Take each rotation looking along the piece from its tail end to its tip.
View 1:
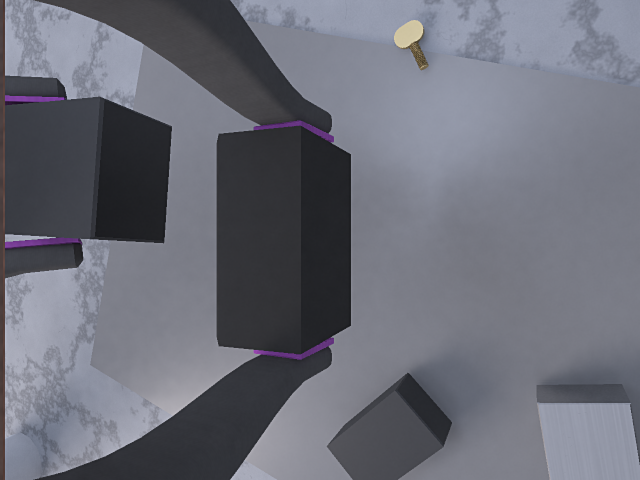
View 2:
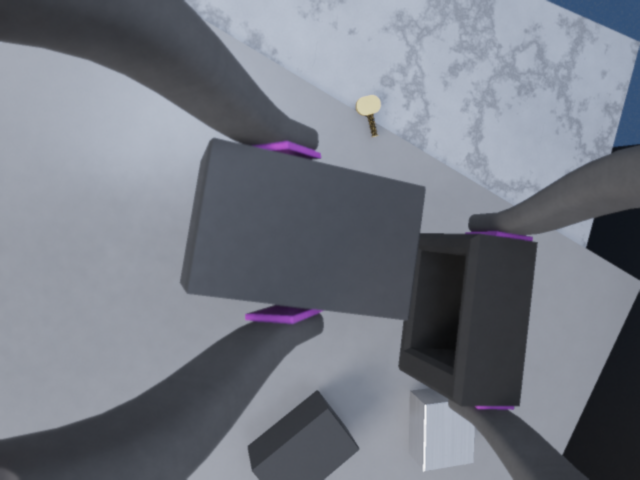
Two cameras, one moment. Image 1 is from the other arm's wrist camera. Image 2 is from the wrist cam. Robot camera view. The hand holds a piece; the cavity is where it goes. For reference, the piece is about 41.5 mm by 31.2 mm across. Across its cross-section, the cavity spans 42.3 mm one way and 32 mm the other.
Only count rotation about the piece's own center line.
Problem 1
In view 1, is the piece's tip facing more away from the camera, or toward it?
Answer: toward
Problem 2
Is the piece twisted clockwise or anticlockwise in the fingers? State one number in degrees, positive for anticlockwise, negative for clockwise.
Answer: 2
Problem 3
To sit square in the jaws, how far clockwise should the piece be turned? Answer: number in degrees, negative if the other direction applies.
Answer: 2
